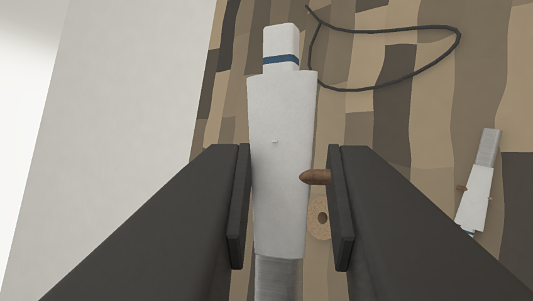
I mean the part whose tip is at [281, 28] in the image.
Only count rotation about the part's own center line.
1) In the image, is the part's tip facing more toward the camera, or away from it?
Away
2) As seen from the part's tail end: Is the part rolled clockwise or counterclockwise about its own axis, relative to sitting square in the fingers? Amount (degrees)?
23° counterclockwise
